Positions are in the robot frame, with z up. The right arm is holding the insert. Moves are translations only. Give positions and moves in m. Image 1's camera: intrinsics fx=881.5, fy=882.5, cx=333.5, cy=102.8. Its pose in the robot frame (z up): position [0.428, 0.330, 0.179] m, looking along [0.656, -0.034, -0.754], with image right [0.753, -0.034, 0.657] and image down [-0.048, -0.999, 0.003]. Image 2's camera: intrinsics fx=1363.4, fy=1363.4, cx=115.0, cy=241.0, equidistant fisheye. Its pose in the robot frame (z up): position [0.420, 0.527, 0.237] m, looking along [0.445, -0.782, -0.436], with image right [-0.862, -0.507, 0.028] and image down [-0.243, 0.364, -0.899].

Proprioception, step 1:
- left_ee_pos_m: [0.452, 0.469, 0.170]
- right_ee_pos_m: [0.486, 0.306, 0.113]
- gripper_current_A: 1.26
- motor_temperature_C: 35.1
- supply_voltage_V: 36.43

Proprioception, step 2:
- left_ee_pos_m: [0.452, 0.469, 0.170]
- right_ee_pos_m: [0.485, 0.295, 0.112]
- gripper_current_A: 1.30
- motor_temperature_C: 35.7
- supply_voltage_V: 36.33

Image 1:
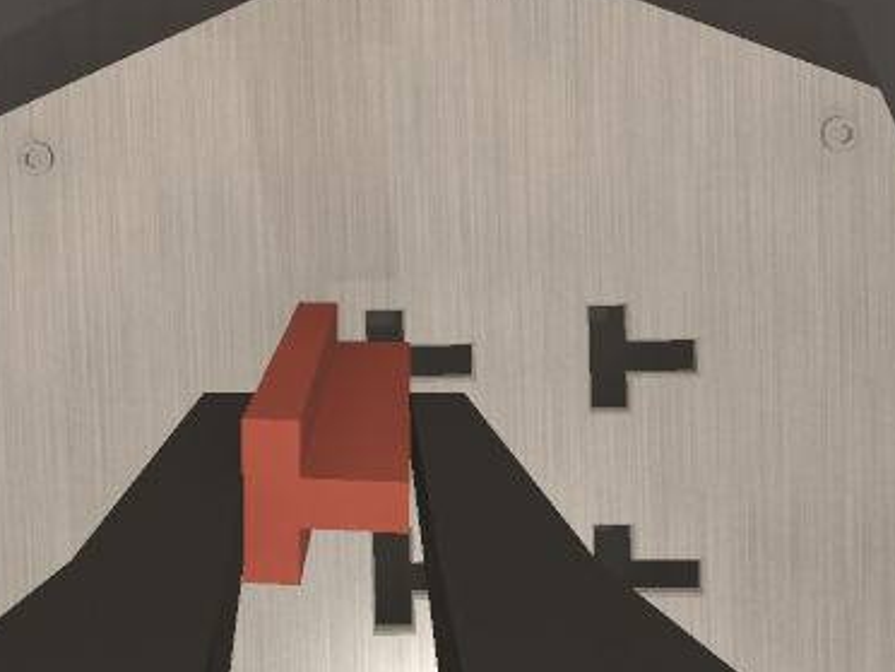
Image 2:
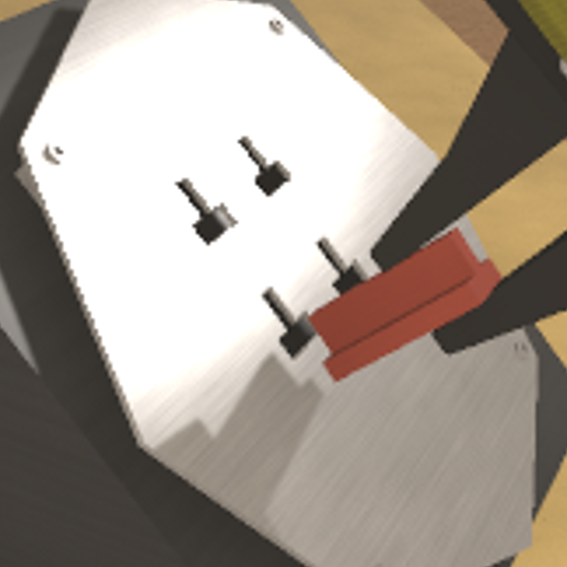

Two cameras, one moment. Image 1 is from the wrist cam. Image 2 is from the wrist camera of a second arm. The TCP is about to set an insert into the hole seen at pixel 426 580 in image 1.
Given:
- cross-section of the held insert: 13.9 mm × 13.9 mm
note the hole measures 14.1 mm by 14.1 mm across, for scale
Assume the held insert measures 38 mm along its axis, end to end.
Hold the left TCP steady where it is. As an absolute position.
[0.452, 0.469, 0.170]

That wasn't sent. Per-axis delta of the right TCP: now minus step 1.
[-0.001, -0.011, -0.001]

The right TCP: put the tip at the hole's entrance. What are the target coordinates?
[0.496, 0.262, 0.112]
